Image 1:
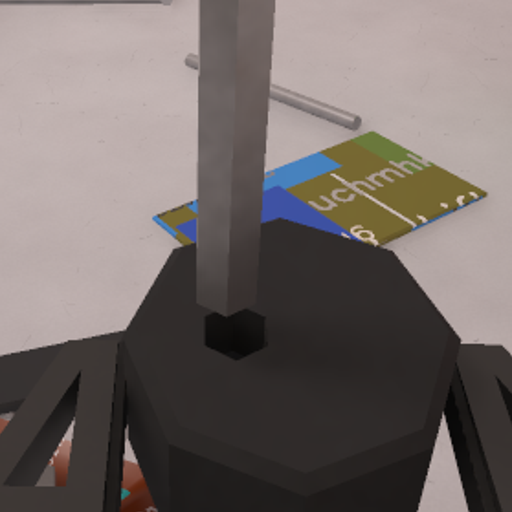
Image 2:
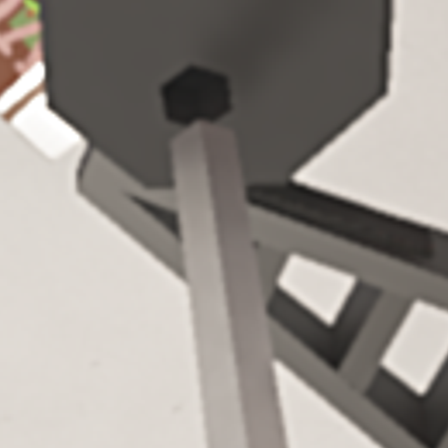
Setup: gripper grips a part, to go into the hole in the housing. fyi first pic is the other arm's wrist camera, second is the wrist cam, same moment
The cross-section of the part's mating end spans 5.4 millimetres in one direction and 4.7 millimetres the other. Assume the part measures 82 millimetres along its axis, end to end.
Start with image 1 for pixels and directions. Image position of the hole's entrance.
[235, 331]

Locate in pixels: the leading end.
[225, 292]

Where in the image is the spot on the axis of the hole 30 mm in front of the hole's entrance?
[249, 36]

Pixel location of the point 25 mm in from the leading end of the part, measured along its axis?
[235, 35]

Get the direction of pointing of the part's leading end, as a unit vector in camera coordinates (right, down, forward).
[0.01, 0.80, 0.60]

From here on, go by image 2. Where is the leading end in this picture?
[204, 148]

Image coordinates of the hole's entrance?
[196, 98]

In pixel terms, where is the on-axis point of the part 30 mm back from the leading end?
[242, 408]

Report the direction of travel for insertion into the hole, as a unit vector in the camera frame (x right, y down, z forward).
[-0.02, -0.55, 0.84]

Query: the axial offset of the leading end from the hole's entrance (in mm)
5.5 mm

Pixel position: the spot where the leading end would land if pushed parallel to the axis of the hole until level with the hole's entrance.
[198, 111]

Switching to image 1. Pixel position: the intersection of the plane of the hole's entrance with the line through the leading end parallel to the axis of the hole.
[223, 336]

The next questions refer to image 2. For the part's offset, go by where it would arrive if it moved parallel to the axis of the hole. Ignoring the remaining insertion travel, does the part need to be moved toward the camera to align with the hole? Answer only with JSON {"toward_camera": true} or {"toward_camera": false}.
{"toward_camera": true}

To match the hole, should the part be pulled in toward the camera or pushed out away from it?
Pulled in

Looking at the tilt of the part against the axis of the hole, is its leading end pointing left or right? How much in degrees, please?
0°

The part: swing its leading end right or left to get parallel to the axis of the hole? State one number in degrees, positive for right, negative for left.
0

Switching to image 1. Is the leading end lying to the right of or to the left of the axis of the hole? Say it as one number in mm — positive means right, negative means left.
-1.0

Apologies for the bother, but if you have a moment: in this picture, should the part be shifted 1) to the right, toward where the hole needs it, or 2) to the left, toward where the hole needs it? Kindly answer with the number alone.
1

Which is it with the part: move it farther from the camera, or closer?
Move it farther from the camera, 0.7 mm.

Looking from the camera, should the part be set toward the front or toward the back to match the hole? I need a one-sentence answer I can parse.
It should be set toward the back.
